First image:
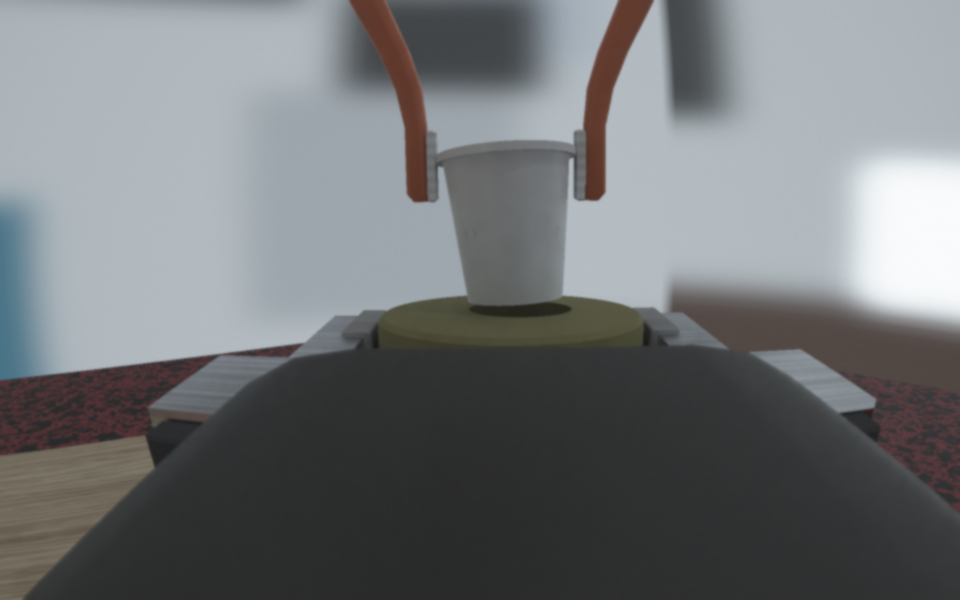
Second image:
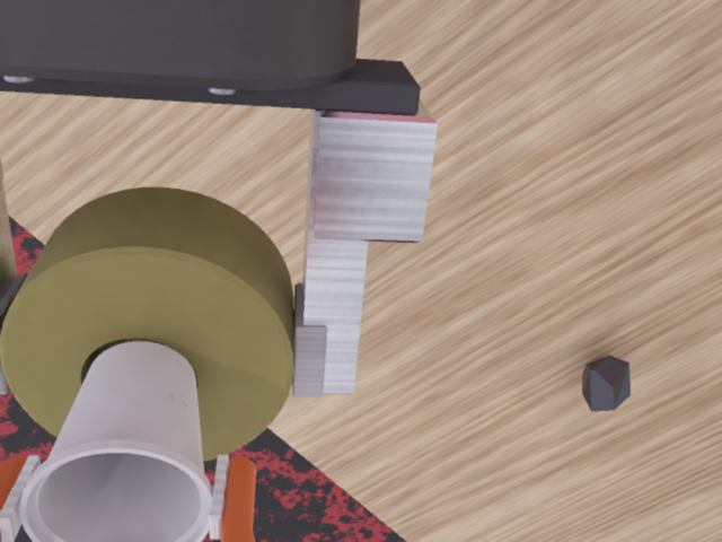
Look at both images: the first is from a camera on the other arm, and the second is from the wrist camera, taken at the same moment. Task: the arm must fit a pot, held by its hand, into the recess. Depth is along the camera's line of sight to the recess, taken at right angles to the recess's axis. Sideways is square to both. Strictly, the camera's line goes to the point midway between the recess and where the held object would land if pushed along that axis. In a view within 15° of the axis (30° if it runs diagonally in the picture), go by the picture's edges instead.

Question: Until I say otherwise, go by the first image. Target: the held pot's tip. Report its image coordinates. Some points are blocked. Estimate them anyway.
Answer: (515, 297)
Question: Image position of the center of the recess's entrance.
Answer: (520, 308)
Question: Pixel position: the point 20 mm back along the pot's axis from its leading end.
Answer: (509, 215)
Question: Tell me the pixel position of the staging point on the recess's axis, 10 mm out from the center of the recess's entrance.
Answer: (520, 268)
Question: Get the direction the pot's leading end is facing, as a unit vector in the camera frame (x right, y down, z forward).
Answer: [0.07, 0.99, 0.14]
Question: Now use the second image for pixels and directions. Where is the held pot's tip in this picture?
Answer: (142, 382)
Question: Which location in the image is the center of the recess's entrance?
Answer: (139, 383)
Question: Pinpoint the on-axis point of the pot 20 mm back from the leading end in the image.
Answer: (130, 450)
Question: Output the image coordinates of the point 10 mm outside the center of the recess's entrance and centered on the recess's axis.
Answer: (131, 414)
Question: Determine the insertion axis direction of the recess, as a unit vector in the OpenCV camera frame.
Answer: [-0.08, -0.54, 0.84]
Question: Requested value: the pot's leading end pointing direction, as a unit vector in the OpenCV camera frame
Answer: [-0.14, -0.54, 0.83]
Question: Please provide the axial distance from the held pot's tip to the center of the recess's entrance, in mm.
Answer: 3
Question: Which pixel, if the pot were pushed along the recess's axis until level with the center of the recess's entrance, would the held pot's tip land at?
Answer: (145, 373)
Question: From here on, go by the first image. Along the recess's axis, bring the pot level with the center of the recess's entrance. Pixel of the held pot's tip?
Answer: (515, 310)
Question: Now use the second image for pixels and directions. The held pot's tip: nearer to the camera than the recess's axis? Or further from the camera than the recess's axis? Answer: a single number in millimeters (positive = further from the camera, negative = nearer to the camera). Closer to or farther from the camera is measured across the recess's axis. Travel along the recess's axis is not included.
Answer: -3
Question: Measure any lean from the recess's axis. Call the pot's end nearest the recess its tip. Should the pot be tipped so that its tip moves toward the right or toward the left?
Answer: Its tip should move toward the right.
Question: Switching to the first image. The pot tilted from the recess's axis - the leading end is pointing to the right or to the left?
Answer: Right
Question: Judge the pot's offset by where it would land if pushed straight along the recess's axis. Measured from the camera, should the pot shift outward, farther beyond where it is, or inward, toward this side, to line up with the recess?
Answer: Outward
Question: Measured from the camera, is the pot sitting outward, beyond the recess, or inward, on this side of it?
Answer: Inward
